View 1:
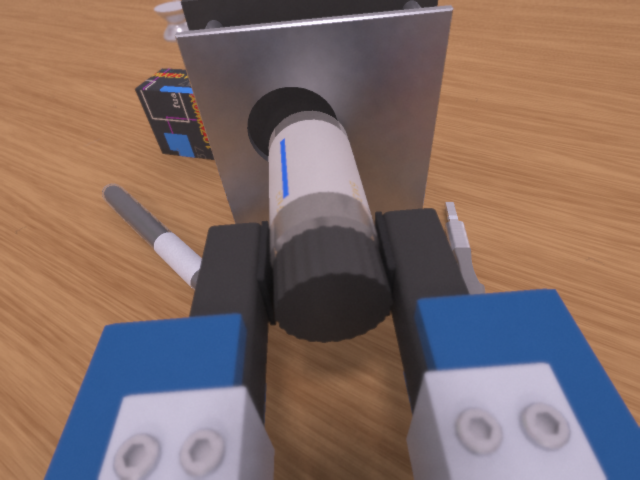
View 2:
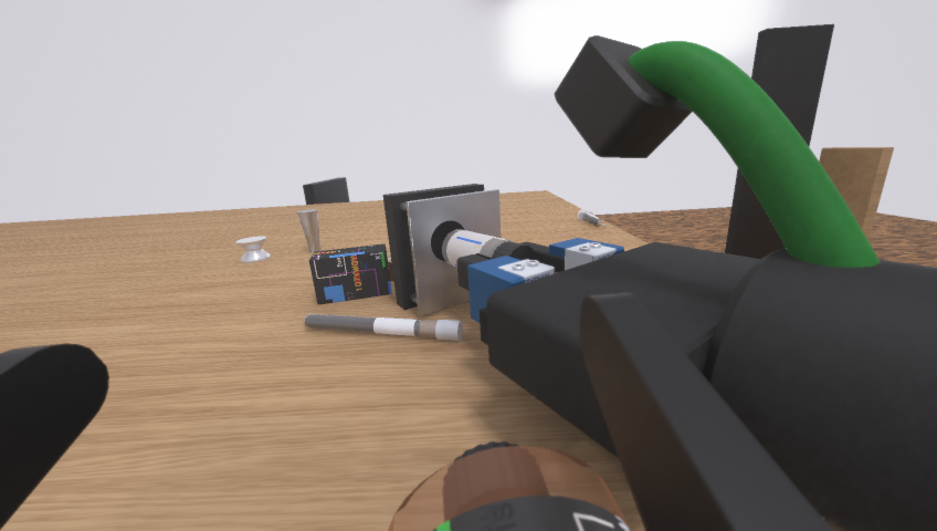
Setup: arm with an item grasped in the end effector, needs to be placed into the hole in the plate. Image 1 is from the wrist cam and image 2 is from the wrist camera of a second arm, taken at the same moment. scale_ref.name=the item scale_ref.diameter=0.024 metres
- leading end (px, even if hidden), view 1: (308, 145)
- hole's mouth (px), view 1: (293, 131)
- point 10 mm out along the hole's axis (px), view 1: (292, 149)
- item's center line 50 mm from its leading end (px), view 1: (327, 269)
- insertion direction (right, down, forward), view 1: [-0.04, -0.71, 0.70]
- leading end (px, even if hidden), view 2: (455, 247)
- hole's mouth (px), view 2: (449, 241)
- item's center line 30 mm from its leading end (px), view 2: (484, 255)
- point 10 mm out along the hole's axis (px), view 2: (457, 244)
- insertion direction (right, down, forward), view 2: [-0.55, -0.21, 0.81]
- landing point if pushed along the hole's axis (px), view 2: (455, 247)
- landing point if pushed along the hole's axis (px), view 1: (308, 143)

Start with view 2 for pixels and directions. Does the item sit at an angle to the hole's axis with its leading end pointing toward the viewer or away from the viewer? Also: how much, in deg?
toward, 3 deg

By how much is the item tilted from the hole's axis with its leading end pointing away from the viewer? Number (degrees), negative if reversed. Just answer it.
-3

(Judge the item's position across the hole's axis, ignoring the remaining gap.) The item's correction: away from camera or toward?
Toward the camera.

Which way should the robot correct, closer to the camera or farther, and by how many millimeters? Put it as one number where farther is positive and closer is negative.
-5.8 mm

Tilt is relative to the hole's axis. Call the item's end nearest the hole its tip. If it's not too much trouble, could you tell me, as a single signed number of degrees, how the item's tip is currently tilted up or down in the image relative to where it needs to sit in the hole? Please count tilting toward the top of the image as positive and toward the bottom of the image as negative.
-2°

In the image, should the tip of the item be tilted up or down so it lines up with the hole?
up

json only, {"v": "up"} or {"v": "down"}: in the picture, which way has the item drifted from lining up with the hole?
{"v": "down"}

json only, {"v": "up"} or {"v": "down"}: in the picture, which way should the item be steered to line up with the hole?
{"v": "up"}

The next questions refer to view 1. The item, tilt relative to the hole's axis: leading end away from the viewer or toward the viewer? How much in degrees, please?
away, 1 deg

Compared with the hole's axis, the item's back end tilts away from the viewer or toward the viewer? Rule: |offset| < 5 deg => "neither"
neither
